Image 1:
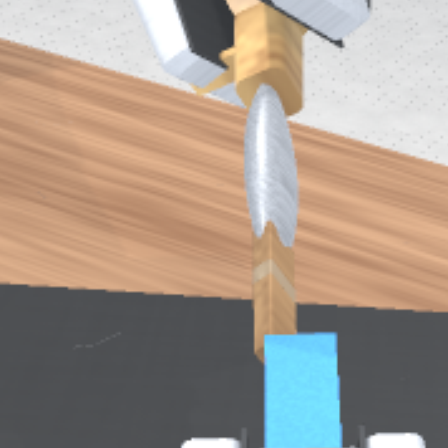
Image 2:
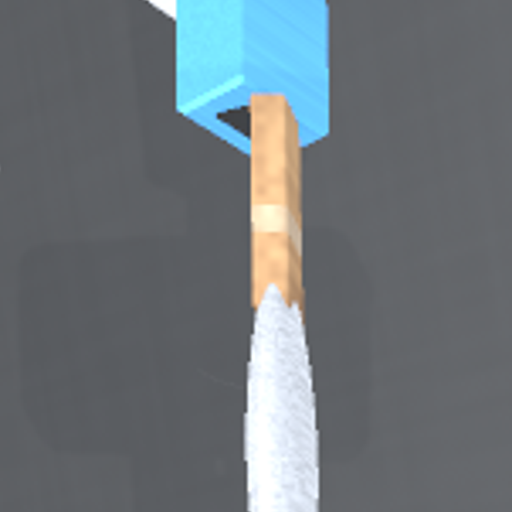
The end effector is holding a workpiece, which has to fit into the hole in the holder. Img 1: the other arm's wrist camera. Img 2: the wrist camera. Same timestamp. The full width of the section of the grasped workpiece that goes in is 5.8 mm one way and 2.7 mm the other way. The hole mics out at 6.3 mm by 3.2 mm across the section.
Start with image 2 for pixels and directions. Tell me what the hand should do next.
Turn the workpiece 26.0° anticlockwise, as seen from its rear end. Shift the workpiece 1.7 mm to the left and 2.2 mm further from the camera. Then slide it straight in.
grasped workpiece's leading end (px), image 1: (274, 360)
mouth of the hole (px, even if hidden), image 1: (301, 364)
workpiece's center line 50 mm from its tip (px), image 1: (269, 59)
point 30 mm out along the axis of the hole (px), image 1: (295, 170)
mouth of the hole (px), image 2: (254, 125)
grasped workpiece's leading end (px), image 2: (275, 111)
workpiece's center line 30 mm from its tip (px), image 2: (283, 474)
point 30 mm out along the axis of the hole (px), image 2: (260, 482)
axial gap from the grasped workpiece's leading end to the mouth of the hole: 0.2 mm
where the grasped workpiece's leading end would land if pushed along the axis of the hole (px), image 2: (275, 109)
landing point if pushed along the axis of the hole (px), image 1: (274, 361)
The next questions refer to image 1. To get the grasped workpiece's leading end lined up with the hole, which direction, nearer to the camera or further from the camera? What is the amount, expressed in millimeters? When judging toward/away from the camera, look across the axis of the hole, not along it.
further, 0.5 mm
